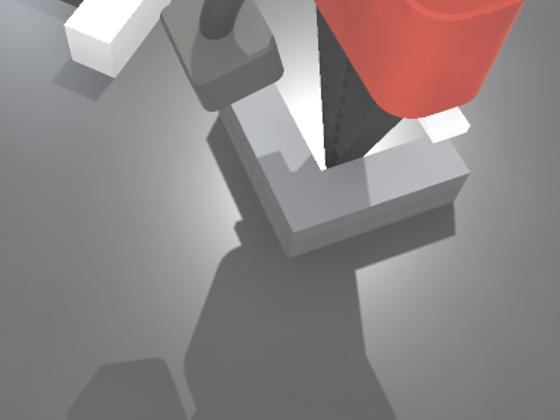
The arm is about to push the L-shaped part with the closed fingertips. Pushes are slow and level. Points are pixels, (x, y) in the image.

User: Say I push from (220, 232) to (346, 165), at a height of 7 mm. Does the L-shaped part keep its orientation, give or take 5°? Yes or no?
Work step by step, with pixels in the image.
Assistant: In the image, it goes mostly right.
The center of mass is at (322, 171). Projected to the push's height, it's at (320, 179).
The push's line passes through the center of mass.
Pushing right, through the center of mass, slides it with almost no turn.
Answer: Yes
